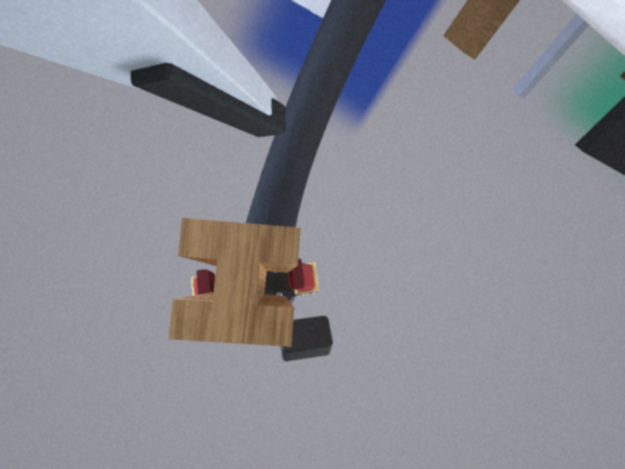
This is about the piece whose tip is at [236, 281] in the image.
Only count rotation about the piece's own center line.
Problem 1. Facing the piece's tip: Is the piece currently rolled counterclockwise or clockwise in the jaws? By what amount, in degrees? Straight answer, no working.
Clockwise, 11 degrees
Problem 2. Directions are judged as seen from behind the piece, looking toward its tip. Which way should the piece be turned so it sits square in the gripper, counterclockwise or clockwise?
Clockwise
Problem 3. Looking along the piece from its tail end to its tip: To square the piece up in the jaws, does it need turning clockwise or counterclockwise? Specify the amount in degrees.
Clockwise, 11 degrees
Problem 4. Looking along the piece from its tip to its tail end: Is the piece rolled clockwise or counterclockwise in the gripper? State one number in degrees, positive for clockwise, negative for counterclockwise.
11
